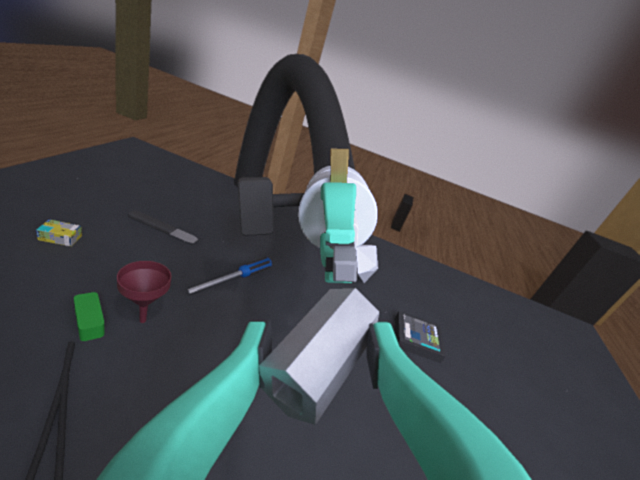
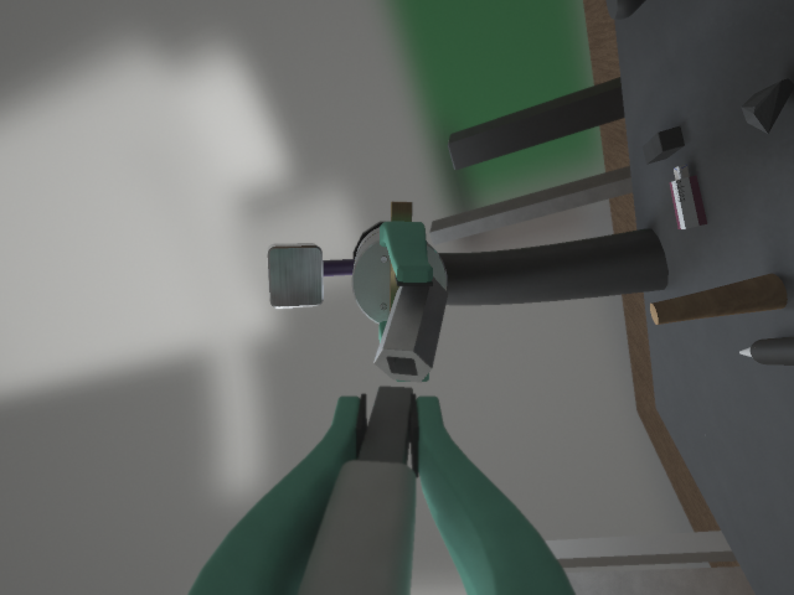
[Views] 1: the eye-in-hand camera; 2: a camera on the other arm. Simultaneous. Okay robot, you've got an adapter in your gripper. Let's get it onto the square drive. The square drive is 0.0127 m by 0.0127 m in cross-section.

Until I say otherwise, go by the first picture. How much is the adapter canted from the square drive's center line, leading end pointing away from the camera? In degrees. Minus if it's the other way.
-7
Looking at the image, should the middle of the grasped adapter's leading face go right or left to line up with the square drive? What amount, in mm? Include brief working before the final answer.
Leading end at [352, 311], square drive at [345, 272]
Gap along the axis ≈ 36.1 mm
Pushed straight on, it lands at [349, 271]
Its miss has a component of 4.5 px right
Scale that way ≈ 1.85 px/mm
Offset = 4.5 / 1.85 = 2.4 mm
Answer: Left, 2.4 mm
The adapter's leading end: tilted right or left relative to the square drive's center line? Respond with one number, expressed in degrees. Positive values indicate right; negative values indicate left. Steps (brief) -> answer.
Leading end at [352, 311]
30 mm back along its center line: [315, 358]
If it were straight, that would be at [356, 359]
The difference has a component of 41.7 px left
At about 2.67 px/mm, that's 41.7 / 2.67 = 15.6 mm
Its back end leans asin(15.6 / 30) = 31° that way, so its leading end points right
Answer: 31
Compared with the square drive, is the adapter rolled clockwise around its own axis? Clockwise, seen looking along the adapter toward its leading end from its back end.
Yes
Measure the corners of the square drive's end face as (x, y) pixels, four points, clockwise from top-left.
[335, 263], [355, 264], [354, 281], [335, 281]
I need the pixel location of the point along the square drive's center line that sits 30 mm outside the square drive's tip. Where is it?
[346, 304]
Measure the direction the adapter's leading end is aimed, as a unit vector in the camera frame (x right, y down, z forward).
[0.55, -0.46, 0.70]
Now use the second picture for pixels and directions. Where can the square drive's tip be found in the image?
[396, 400]
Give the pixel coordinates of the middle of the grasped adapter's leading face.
[402, 366]
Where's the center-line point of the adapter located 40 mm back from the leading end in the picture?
[419, 303]
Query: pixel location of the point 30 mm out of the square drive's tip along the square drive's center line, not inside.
[402, 367]
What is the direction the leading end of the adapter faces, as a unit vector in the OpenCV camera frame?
[-0.23, 0.70, -0.67]
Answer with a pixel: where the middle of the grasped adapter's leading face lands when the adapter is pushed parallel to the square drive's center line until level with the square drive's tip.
[394, 406]
